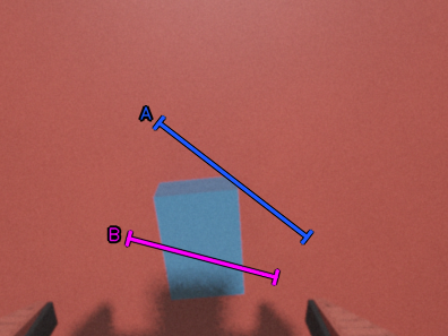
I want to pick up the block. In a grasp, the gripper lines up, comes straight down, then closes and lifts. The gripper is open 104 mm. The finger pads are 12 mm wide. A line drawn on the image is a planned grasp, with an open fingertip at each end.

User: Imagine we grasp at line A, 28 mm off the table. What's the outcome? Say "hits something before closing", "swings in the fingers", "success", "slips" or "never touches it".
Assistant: never touches it
